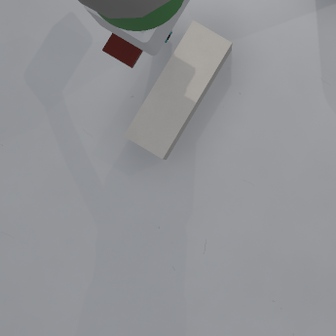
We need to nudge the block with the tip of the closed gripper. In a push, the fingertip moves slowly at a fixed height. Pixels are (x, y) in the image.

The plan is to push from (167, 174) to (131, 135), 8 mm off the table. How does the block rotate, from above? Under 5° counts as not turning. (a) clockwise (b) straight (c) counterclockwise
a
